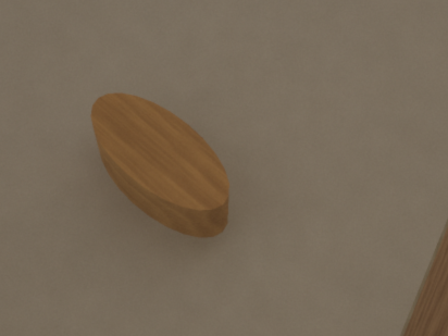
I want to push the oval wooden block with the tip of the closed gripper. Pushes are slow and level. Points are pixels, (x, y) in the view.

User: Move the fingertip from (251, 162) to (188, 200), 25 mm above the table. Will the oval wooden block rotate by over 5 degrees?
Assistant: Yes.
